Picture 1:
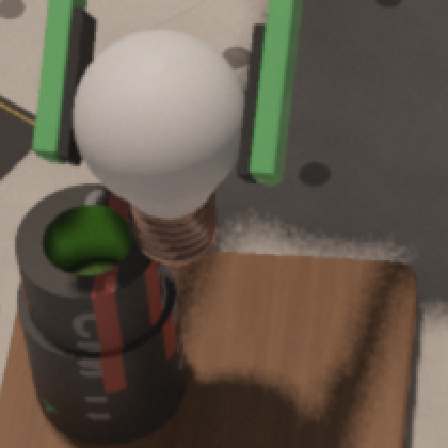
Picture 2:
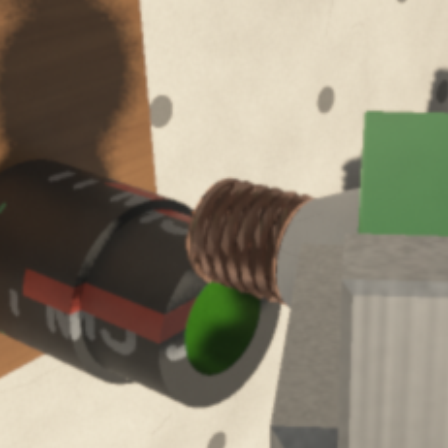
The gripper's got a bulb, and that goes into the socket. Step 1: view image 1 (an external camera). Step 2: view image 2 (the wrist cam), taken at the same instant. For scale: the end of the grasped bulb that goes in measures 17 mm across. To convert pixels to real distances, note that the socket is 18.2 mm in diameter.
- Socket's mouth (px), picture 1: (87, 239)
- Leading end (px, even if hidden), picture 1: (176, 232)
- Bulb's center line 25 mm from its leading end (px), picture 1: (165, 156)
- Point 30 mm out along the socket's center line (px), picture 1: (70, 139)
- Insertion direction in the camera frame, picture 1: [0.06, 0.53, 0.85]
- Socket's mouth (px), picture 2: (224, 322)
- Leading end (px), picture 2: (219, 228)
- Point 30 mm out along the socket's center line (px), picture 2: (373, 381)
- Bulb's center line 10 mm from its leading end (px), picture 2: (272, 243)
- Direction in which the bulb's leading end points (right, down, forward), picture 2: [-0.86, -0.21, 0.46]
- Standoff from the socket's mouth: 1.9 mm
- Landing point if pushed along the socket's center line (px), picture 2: (210, 225)
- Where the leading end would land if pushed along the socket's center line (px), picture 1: (177, 238)
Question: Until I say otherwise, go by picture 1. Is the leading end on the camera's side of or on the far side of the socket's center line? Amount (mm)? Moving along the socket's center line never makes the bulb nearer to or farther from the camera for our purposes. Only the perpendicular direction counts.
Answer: 2.9 mm to the camera's side
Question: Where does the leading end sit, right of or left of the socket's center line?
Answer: Right
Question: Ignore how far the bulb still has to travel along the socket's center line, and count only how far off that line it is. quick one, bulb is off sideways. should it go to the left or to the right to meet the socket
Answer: to the left
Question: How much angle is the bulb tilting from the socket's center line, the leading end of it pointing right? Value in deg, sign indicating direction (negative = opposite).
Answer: +1
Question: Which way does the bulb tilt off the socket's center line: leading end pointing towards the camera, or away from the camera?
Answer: Away
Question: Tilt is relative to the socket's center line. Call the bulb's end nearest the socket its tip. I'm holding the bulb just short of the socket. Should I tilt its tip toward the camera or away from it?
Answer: Toward the camera.
